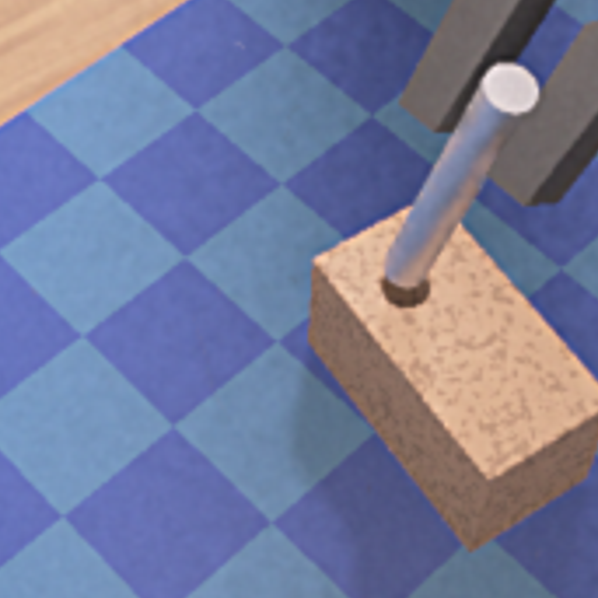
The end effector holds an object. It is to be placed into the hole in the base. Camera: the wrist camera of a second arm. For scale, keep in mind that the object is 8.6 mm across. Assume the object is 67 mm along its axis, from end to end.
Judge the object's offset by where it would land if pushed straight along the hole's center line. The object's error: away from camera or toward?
Toward the camera.
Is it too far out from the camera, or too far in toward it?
Too far in toward the camera, 1.3 mm.
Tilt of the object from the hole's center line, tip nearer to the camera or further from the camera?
Further
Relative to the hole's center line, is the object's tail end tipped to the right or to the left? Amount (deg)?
Right, 10°
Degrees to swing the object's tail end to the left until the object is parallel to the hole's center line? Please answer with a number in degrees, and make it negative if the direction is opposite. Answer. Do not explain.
10
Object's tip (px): [405, 266]
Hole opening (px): [406, 285]
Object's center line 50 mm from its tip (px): [479, 141]
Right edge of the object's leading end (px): [427, 271]
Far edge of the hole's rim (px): [409, 264]
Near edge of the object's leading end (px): [401, 287]
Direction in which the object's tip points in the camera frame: [-0.18, 0.45, 0.87]
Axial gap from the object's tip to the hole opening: 8.3 mm
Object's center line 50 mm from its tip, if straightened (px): [428, 99]
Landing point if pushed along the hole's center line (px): [401, 290]
